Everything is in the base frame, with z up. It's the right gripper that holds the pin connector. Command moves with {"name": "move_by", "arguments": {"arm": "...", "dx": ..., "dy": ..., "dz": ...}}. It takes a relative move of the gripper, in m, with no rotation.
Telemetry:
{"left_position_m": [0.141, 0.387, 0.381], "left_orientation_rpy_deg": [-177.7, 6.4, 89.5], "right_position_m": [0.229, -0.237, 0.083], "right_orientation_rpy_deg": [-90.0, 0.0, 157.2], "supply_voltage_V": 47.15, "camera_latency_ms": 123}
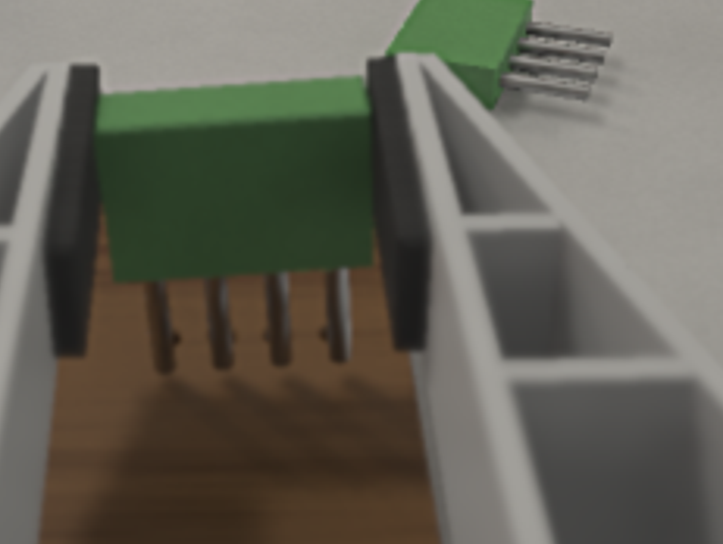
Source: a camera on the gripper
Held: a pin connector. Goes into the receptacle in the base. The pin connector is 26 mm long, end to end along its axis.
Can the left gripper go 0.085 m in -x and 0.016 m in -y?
{"name": "move_by", "arguments": {"arm": "left", "dx": -0.085, "dy": -0.016, "dz": 0.000}}
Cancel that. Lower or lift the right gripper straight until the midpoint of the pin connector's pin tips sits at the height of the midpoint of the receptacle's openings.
{"name": "move_by", "arguments": {"arm": "right", "dx": 0.000, "dy": 0.000, "dz": -0.002}}
